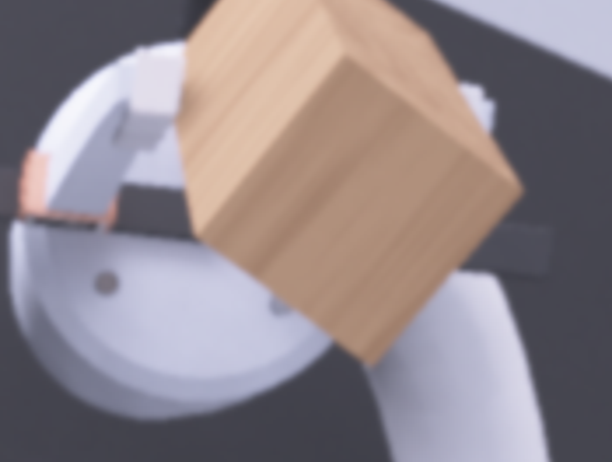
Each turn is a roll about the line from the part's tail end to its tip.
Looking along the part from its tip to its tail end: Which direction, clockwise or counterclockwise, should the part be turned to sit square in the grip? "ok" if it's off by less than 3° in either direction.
Counterclockwise

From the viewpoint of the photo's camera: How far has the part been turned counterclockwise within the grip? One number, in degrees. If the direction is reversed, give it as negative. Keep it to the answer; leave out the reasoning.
-30

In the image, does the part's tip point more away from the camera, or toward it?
Toward
